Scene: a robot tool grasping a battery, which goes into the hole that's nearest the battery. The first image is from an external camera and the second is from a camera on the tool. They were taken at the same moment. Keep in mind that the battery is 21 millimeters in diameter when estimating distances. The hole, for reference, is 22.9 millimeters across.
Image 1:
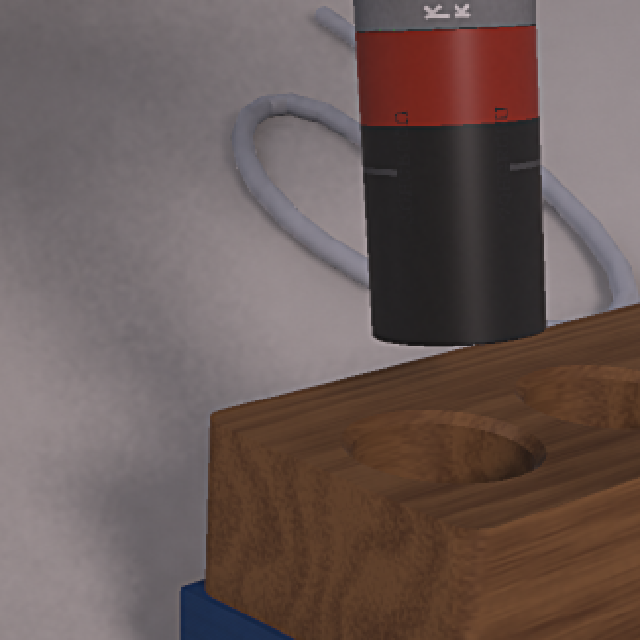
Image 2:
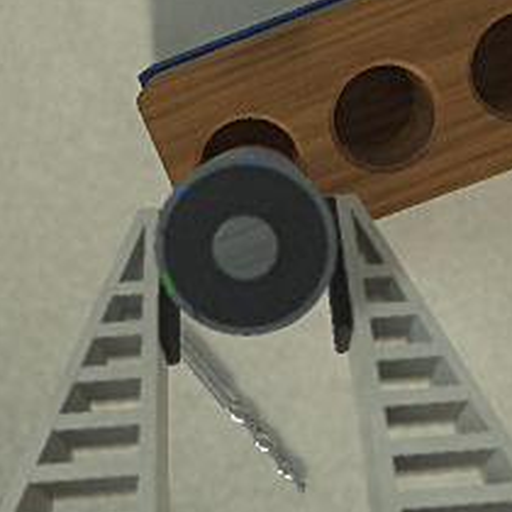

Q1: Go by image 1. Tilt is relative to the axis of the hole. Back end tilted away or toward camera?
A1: away

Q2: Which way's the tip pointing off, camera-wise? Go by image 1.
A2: Toward the camera.

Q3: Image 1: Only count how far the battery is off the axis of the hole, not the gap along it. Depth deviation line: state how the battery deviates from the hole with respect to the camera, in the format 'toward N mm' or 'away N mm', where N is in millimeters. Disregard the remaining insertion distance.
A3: toward 1 mm

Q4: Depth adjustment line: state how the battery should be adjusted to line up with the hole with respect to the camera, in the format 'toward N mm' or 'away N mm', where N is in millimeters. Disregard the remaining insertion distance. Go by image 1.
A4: away 1 mm

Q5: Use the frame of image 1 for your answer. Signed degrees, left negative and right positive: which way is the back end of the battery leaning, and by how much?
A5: -6.9°

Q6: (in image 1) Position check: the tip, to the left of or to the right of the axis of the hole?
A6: right

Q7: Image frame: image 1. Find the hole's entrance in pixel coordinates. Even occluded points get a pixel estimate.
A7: (443, 445)

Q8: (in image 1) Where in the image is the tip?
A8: (459, 333)

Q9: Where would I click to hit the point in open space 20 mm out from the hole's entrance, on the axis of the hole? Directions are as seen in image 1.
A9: (455, 288)

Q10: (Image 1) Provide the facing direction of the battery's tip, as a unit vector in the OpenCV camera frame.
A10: [0.04, 0.96, 0.27]

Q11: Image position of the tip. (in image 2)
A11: (253, 194)

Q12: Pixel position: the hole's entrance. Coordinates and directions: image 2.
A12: (250, 169)

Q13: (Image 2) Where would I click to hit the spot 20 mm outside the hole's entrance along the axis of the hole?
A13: (253, 193)

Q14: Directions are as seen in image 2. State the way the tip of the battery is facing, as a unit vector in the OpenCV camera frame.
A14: [0.00, -0.12, 0.99]

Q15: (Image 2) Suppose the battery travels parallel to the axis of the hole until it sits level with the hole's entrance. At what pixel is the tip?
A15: (251, 176)

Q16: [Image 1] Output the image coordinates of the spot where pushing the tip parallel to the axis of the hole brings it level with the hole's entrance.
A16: (450, 449)

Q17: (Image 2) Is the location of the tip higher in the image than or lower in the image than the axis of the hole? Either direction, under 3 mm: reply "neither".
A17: neither

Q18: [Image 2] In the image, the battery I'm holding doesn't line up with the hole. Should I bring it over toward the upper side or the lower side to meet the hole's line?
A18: upper
